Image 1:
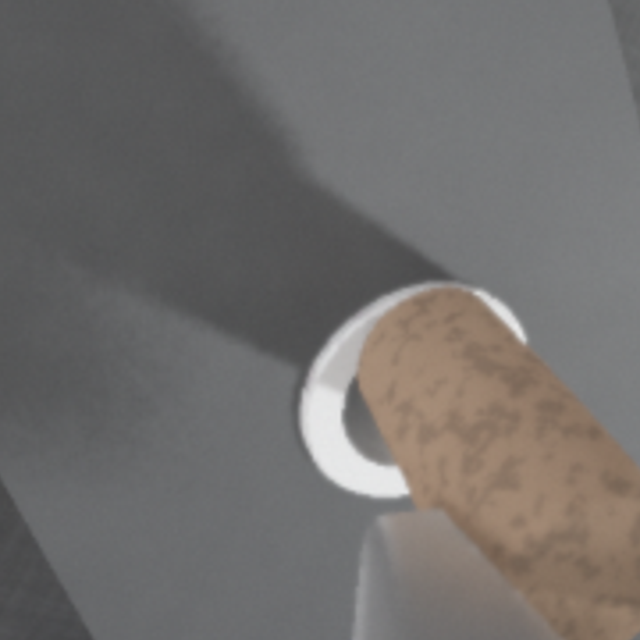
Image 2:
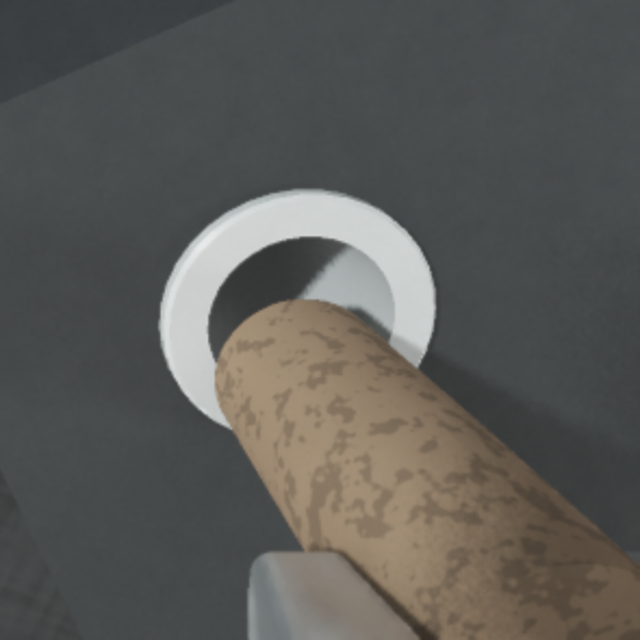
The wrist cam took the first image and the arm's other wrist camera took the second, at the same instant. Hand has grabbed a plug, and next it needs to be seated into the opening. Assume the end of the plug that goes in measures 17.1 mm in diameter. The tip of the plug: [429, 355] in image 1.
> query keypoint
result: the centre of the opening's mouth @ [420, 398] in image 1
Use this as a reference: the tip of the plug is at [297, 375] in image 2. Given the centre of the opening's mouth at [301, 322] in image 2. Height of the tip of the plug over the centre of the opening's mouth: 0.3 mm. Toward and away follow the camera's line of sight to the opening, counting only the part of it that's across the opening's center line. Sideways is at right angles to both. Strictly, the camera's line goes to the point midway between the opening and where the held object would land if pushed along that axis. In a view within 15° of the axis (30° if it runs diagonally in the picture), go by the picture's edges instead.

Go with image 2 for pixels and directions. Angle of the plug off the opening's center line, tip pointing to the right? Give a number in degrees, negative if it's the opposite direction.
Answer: -1

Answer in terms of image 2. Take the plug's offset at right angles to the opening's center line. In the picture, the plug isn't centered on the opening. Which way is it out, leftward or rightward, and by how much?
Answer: Leftward, 3.4 mm

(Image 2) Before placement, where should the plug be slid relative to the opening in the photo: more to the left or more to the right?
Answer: It should be slid more to the right.

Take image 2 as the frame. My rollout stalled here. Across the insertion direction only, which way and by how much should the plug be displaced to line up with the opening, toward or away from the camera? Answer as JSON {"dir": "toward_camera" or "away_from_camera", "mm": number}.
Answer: {"dir": "toward_camera", "mm": 4.1}

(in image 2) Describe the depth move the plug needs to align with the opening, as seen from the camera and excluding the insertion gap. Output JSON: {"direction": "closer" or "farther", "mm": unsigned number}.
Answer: {"direction": "closer", "mm": 4.1}

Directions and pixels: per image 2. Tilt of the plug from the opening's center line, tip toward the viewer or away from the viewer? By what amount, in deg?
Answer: 0°
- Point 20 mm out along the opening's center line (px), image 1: [496, 510]
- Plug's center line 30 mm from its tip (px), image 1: [551, 536]
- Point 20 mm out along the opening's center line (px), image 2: [415, 454]
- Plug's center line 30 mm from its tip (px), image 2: [491, 607]
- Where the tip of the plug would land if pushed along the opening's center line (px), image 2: [296, 373]
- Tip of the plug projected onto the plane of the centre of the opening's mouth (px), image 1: [428, 354]

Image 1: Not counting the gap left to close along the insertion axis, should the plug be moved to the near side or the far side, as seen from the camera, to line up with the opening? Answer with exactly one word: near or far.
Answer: far

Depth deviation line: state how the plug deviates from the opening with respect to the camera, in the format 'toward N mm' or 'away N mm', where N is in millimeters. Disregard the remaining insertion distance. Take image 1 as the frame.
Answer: toward 4.2 mm
